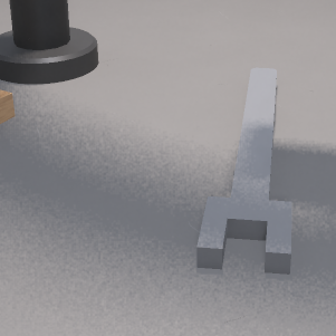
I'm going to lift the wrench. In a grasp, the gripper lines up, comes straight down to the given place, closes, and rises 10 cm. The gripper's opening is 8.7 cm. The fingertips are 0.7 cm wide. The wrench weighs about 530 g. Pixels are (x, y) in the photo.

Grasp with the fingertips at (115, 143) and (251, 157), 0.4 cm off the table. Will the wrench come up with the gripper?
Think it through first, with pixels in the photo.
Way in: a finger hits the wrench at (251, 149).
Answer: No.
